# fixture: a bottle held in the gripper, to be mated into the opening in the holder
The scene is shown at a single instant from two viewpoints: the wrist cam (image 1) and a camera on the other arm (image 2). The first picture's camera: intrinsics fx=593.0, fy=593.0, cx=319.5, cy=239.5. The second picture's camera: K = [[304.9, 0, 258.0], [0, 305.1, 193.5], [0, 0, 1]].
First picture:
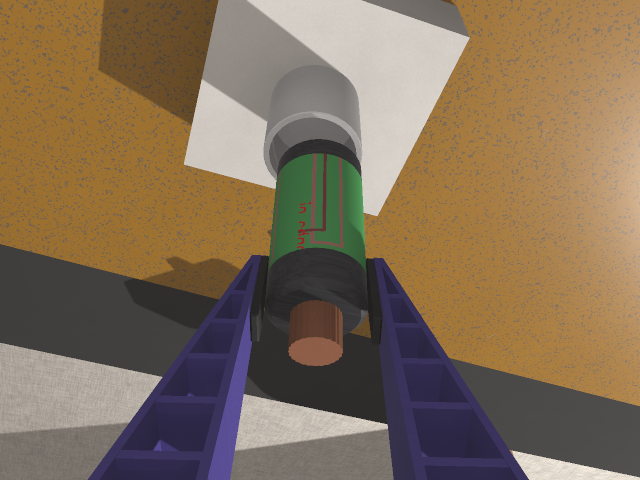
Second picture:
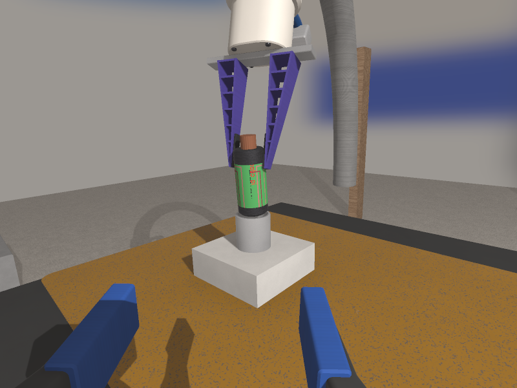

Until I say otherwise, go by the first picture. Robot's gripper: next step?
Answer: Tilt the bottle's tail end 5° towards the camera, pivoting on its leading end. Shift the bottle 2.6 mm left and 3.3 mm towards the camera. Then push it straight in.
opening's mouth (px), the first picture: [312, 155]
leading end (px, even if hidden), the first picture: [319, 168]
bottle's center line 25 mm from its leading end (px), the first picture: [318, 218]
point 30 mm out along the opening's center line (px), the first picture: [310, 209]
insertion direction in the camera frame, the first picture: [0.01, -0.67, 0.74]
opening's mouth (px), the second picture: [252, 213]
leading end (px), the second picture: [253, 211]
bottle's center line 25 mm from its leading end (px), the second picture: [251, 187]
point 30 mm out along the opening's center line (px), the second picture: [251, 184]
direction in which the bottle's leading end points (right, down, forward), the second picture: [0.07, 0.95, 0.31]
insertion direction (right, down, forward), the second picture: [0.03, 0.97, 0.23]
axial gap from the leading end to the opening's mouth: 3.1 mm
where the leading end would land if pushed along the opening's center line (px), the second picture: [253, 214]
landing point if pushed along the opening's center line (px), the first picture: [319, 163]
